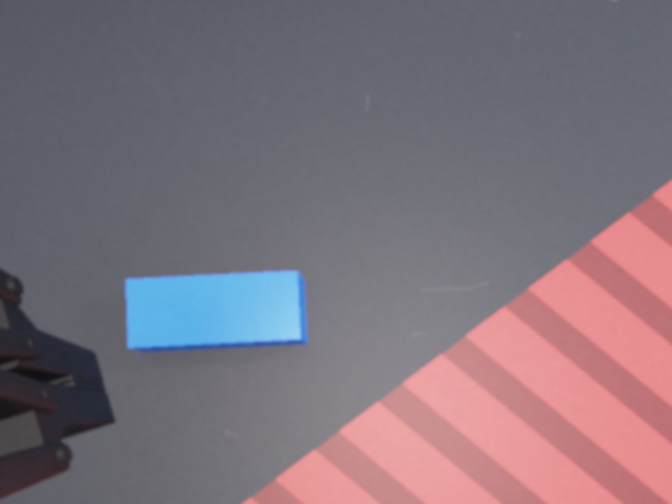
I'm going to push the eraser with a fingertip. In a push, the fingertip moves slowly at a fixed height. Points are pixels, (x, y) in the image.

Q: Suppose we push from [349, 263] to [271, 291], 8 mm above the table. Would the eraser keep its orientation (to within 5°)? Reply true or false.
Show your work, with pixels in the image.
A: In the image, it goes mostly left.
The center of mass is at [218, 312].
The push's line passes through the center of mass.
Pushing left, through the center of mass, slides it with almost no turn.
Answer: true
